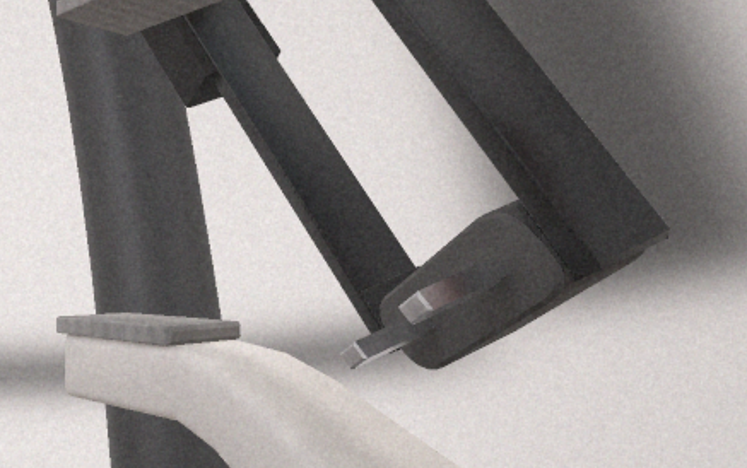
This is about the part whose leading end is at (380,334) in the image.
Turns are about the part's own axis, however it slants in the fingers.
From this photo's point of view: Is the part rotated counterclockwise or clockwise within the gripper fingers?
counterclockwise
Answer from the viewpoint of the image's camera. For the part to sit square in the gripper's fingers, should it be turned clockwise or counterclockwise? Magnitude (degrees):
clockwise, 8.8°
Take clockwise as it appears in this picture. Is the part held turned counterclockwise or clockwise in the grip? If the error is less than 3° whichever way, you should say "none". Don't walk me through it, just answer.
counterclockwise
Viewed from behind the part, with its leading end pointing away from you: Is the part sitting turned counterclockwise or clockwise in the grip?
clockwise
